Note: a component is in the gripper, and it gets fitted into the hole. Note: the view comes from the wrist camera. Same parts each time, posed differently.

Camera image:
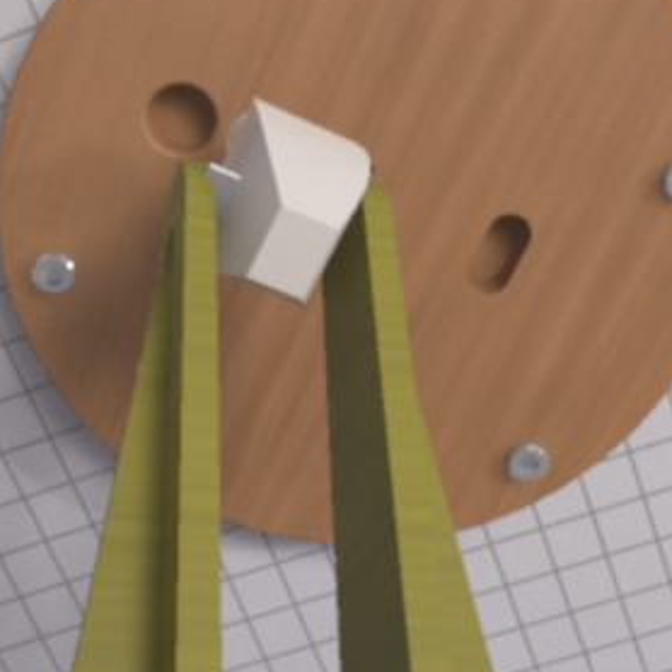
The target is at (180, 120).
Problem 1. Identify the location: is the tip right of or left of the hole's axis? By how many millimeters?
right, 11 mm
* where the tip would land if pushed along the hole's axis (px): (264, 122)

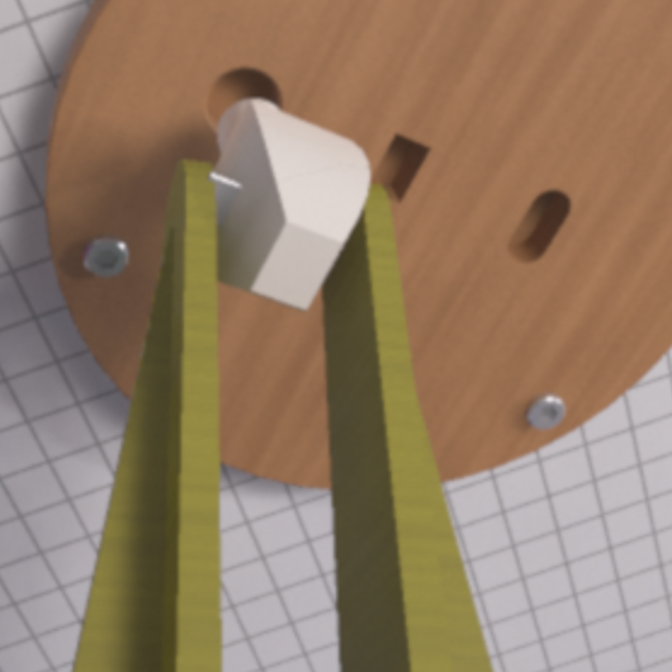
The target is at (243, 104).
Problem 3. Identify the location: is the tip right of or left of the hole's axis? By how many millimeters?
0 mm
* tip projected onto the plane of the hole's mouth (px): (242, 104)

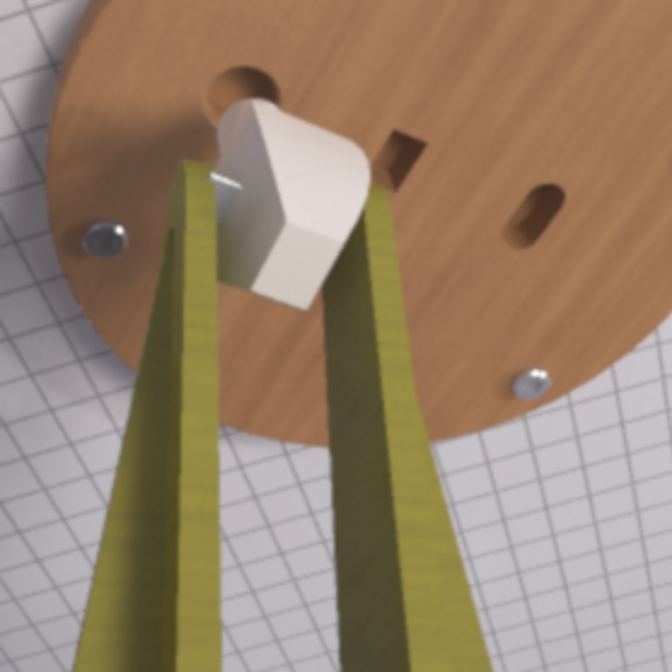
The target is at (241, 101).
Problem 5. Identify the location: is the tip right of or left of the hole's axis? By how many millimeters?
right, 1 mm
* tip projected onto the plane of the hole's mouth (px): (244, 91)
